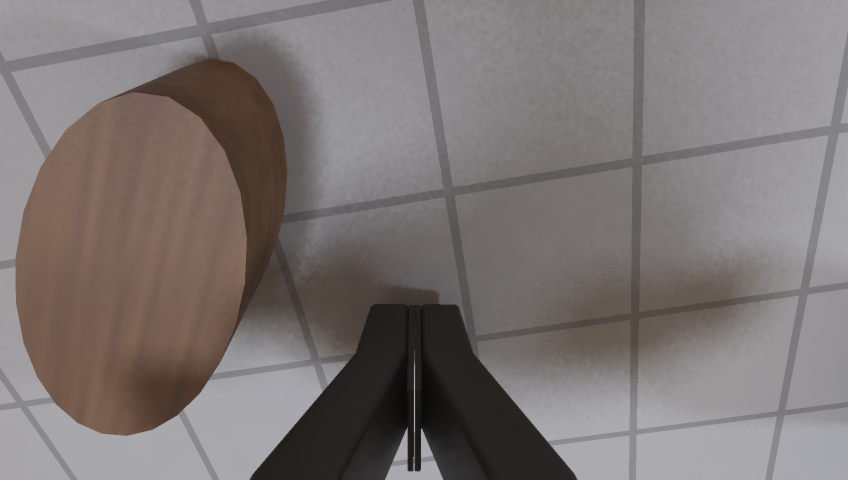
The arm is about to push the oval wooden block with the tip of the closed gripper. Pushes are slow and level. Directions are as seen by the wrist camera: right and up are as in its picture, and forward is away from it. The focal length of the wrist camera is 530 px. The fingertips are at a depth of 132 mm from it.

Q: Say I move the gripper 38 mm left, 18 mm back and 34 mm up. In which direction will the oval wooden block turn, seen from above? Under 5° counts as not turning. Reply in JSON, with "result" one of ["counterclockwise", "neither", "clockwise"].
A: {"result": "counterclockwise"}
